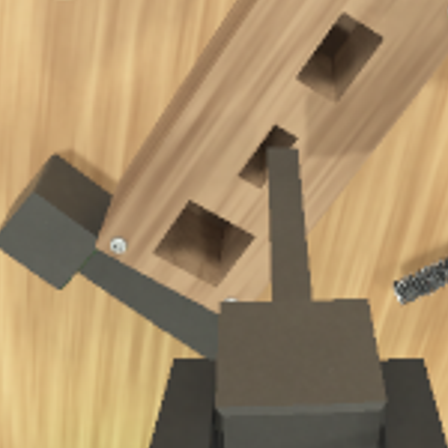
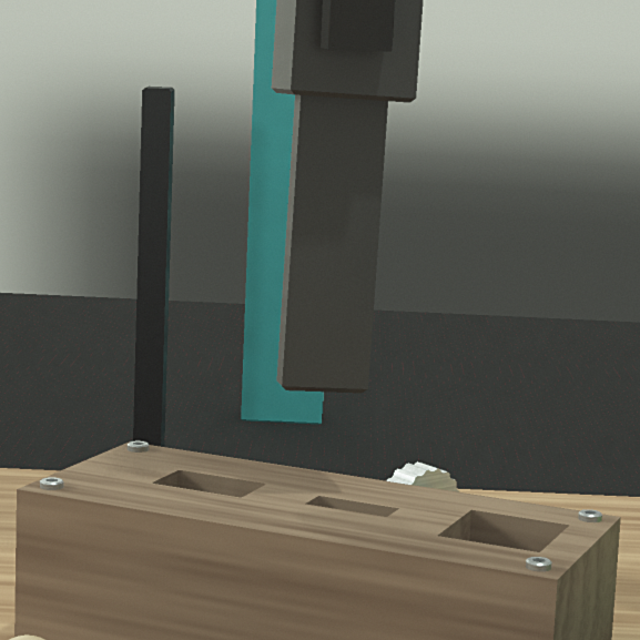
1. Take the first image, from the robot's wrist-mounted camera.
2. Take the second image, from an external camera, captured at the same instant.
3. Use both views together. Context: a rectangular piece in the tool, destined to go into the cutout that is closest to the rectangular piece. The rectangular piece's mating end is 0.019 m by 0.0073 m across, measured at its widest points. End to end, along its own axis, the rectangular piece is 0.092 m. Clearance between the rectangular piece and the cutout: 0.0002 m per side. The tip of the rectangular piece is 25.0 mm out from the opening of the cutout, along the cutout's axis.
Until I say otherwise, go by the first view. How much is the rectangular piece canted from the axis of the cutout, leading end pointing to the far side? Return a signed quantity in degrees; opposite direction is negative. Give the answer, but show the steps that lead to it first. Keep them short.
If it were straight, the rectangular piece would be seen about 29° from end-on
It's seen about 31° from end-on
Its back end leans 31 - 29 = 2° to the far side, so its leading end points to the near side
Answer: -2

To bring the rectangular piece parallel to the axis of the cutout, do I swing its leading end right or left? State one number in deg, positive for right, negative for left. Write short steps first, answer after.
Leading end at (282, 179)
50 mm back along its center line: (290, 307)
If it were straight, that would be at (278, 300)
The difference has a component of 12.6 px right
At about 5.03 px/mm, that's 12.6 / 5.03 = 2.5 mm
Its back end leans asin(2.5 / 50) = 3° that way, so its leading end points left
Answer: 3

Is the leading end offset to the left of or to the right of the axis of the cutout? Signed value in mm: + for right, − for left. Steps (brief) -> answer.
Leading end at (282, 179), cutout at (267, 157)
Gap along the axis ≈ 25.0 mm
Pushed straight in, it lands at (284, 134)
Its miss has a component of 15.4 px right
Scale that way ≈ 3.65 px/mm
Offset = 15.4 / 3.65 = 4.2 mm
Answer: 4.2

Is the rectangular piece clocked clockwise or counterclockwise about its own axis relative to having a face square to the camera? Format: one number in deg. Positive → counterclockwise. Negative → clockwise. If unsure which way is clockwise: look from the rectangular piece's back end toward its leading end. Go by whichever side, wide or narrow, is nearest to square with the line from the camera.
-3

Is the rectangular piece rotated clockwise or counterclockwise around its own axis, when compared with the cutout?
Counterclockwise

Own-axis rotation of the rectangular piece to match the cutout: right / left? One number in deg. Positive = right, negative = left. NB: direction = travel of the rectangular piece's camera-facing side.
33

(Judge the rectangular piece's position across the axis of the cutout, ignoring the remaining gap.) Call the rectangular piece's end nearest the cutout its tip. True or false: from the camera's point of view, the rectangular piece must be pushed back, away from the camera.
True

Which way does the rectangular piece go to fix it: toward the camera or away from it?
Away from the camera, 7.3 mm.
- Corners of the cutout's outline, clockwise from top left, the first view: (274, 124), (298, 138), (260, 189), (237, 176)
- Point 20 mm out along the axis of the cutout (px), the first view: (265, 193)
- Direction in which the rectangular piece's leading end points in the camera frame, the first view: [-0.05, -0.42, 0.90]
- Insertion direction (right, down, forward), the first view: [0.00, -0.40, 0.92]
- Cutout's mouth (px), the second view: (352, 506)
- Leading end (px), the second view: (321, 389)
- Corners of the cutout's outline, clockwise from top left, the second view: (304, 503), (318, 495), (399, 508), (386, 517)
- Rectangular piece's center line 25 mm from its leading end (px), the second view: (329, 276)
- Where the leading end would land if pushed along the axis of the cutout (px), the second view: (316, 500)
